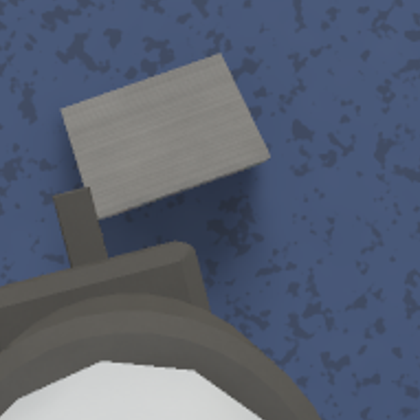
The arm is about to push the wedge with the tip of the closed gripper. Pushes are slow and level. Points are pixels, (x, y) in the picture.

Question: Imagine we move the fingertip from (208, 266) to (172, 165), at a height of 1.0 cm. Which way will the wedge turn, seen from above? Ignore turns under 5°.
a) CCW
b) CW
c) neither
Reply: c
